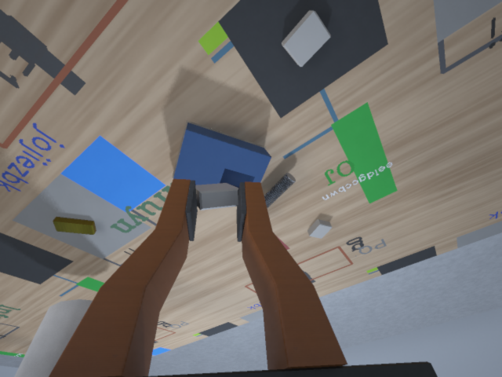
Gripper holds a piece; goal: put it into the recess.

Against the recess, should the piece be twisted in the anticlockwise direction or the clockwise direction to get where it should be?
clockwise
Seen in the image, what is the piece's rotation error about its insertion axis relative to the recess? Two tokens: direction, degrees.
anticlockwise 17.6
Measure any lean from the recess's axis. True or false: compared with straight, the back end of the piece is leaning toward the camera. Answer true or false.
true
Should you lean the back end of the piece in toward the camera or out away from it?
away
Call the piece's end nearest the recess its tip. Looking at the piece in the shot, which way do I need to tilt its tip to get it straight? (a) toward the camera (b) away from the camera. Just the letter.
a
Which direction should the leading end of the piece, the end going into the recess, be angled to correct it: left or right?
right
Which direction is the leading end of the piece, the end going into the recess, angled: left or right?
left
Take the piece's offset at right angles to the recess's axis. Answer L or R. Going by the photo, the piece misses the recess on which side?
L
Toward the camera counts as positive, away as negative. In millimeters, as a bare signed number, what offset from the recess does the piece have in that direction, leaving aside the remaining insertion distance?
22.8
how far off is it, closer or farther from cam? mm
closer, 22.8 mm
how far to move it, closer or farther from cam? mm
farther, 22.8 mm
